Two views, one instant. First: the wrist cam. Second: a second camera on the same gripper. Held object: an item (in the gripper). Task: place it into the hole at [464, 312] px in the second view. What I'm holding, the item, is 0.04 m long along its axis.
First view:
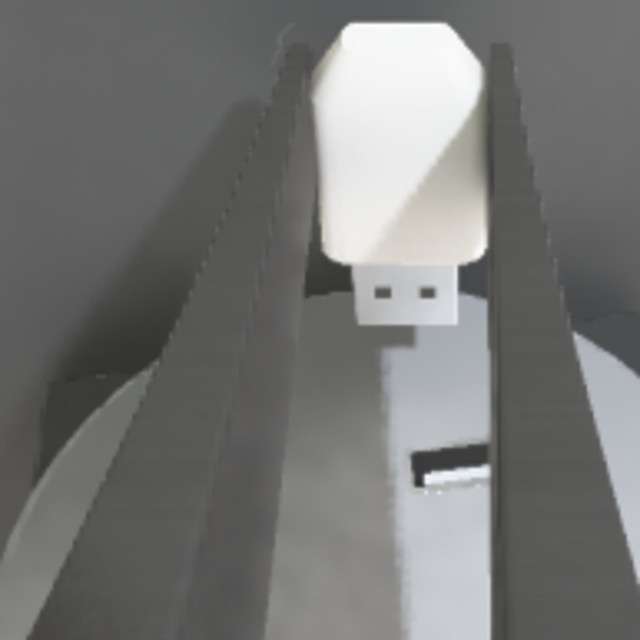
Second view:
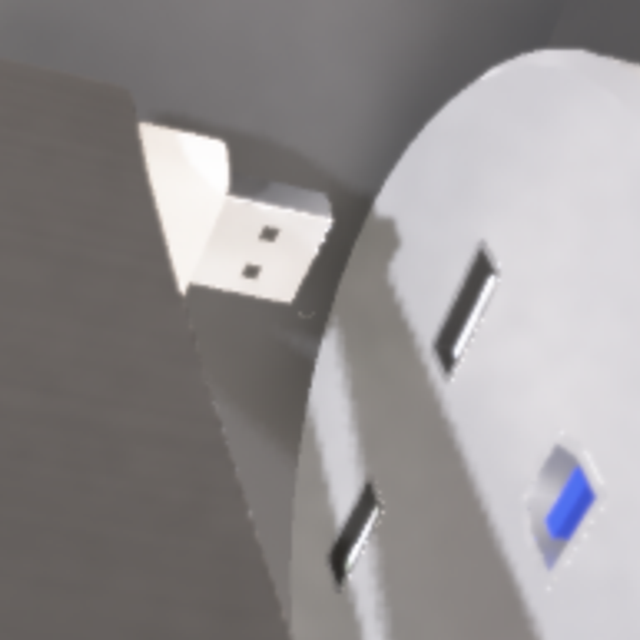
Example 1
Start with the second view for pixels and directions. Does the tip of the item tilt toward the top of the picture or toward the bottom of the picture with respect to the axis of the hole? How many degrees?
3° down
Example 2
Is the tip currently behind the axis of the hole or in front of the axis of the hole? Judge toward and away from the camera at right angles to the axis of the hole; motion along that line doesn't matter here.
Behind
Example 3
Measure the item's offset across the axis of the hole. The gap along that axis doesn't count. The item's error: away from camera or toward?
Away from the camera.
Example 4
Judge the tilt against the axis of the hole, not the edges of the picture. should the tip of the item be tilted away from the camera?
yes
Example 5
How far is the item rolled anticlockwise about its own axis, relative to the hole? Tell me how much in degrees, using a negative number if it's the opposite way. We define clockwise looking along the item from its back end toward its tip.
-8
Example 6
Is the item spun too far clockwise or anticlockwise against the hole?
clockwise
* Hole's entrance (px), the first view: (463, 463)
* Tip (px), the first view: (407, 311)
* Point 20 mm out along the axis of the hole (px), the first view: (462, 360)
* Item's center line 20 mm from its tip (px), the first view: (403, 187)
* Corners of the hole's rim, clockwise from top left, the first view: (409, 452), (512, 439), (518, 474), (413, 488)
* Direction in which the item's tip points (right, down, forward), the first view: [-0.01, 0.78, 0.63]
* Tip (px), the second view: (309, 249)
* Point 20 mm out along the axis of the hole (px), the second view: (274, 282)
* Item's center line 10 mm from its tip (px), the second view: (219, 229)
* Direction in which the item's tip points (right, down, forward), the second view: [0.96, 0.21, 0.18]
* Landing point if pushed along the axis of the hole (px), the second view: (407, 266)
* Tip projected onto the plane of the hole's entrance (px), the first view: (410, 369)
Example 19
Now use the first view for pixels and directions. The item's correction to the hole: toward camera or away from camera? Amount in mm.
Toward camera, 14.0 mm.
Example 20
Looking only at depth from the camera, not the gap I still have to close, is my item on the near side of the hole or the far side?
It's on the far side.
